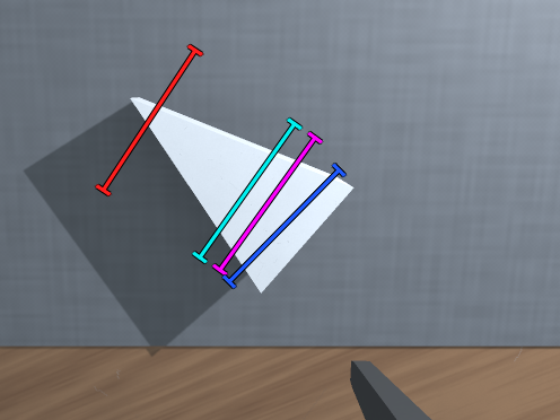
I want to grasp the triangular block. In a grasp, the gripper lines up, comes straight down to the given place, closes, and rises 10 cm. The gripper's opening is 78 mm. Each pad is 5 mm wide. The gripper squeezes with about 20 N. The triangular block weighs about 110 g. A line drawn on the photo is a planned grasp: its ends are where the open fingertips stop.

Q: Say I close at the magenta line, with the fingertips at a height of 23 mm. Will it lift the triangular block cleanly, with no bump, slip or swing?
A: Yes.
